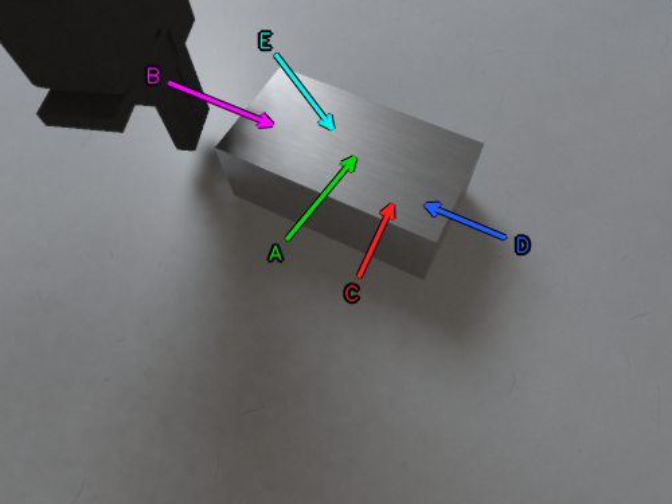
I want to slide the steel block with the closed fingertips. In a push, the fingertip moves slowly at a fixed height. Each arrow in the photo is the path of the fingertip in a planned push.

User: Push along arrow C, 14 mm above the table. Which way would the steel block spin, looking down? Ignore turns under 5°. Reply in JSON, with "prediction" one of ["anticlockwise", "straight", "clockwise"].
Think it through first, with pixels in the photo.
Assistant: The push goes from (359, 275) to (391, 205).
In the photo, it goes mostly up.
The center of mass is at (350, 170).
The push's line passes right of the center of mass.
Pushing up, right of the center of mass, turns it counterclockwise.
Answer: {"prediction": "anticlockwise"}
